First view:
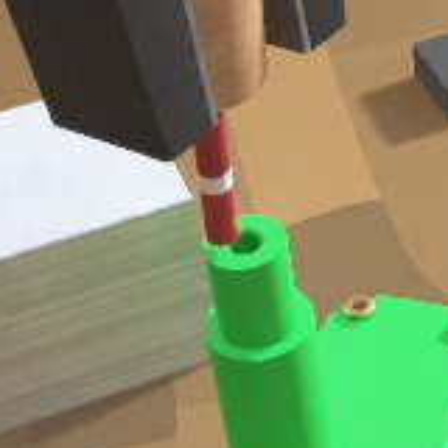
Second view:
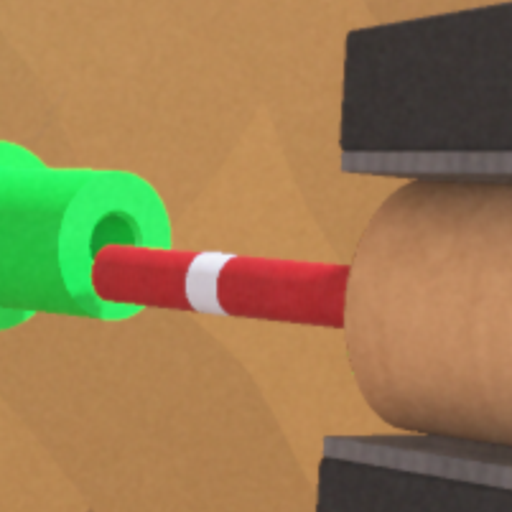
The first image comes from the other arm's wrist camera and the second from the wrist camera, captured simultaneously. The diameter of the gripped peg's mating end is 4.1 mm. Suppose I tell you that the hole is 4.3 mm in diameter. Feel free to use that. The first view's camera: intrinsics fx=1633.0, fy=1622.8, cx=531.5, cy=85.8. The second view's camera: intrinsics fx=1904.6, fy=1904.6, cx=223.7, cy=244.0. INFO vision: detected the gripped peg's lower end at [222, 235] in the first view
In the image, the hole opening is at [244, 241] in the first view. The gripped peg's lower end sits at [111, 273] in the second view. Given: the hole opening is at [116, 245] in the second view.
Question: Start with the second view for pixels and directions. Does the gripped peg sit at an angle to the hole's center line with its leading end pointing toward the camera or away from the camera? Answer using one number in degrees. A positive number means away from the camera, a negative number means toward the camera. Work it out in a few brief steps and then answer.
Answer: If it were straight, the gripped peg would be seen about 41° from end-on
It's seen about 46° from end-on
Its back end leans 46 - 41 = 5° away from the camera, so its leading end points toward the camera
Answer: -5
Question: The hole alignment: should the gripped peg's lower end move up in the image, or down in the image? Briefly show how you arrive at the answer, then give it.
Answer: Leading end at [111, 273], hole at [116, 245]
Gap along the axis ≈ 1.7 mm
Pushed straight in, it lands at [95, 271]
Its miss has a component of 27.8 px down in the image
Scale that way ≈ 13.92 px/mm
Offset = 27.8 / 13.92 = 2.0 mm
Answer: Up
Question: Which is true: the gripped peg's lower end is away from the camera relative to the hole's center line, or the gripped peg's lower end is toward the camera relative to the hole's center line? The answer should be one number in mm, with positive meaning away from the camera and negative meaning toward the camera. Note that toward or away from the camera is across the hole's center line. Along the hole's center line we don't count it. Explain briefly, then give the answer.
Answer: The second view: leading end at [111, 273], hole at [116, 245]
The first view: leading end at [222, 235], hole at [244, 241]
Let g be the gap along the axis, d the offset away from the second view's camera, and s the offset downward in the second view
s ≈ 2.0 mm
In the second view it looks -0.2 mm out along the axis: 0.66 g + 0.75 d - 0.01 s = -0.2
In the first view it looks 1.3 mm out along the axis: 0.77 g - 0.47 d - 0.43 s = 1.3
Solving: g = 1.7 mm, d = -1.8 mm
Answer: -1.8
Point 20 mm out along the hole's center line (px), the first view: [221, 119]
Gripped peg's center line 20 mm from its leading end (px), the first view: [207, 117]
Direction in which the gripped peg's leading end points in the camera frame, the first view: [-0.03, 0.78, 0.62]
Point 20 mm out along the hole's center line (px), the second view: [319, 260]
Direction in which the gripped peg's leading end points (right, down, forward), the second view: [-0.75, -0.06, 0.66]
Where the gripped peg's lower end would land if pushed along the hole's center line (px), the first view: [224, 245]
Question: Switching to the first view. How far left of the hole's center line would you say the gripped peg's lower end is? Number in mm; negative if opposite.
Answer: 2.7
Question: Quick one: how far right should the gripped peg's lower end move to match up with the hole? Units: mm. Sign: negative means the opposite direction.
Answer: 2.7
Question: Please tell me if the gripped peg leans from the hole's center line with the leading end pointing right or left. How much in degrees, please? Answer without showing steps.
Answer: 3 deg left
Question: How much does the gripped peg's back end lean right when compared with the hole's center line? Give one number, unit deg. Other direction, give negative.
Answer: 3
